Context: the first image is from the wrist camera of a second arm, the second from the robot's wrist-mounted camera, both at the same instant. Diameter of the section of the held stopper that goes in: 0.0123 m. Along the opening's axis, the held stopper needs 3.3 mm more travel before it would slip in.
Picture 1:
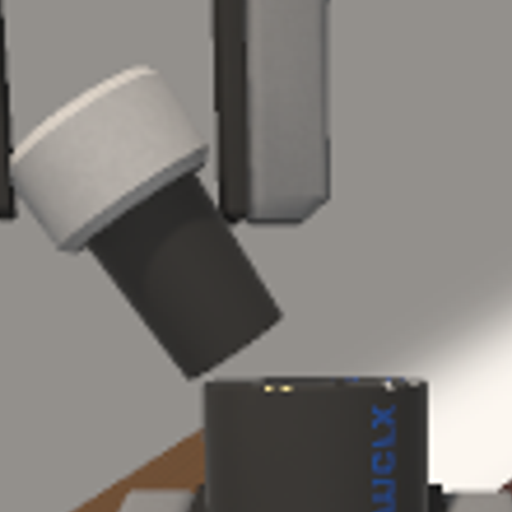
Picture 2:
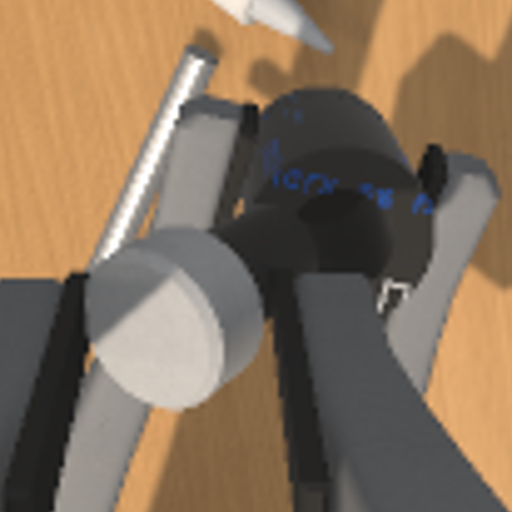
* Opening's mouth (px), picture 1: (315, 380)
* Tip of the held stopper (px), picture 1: (235, 348)
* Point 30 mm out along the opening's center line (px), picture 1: (310, 62)
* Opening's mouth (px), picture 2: (339, 242)
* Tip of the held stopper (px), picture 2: (274, 251)
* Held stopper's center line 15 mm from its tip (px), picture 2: (201, 298)
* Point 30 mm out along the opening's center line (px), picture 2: (374, 358)
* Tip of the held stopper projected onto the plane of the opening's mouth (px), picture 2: (272, 241)
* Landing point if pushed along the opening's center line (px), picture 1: (236, 382)
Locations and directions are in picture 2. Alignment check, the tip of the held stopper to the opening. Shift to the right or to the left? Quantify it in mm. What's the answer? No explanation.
7.7 mm right
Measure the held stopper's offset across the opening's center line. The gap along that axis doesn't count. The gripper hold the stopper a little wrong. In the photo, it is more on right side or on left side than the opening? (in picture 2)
Left side
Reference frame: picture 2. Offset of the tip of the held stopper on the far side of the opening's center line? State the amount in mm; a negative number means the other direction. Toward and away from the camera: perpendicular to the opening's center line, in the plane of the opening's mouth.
-2.0
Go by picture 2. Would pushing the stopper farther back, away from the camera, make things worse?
No
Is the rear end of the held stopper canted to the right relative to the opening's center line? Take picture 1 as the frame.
No
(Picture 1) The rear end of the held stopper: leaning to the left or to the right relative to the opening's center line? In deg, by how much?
32.9° left
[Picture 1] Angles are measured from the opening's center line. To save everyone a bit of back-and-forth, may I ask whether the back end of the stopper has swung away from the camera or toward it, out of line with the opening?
Toward
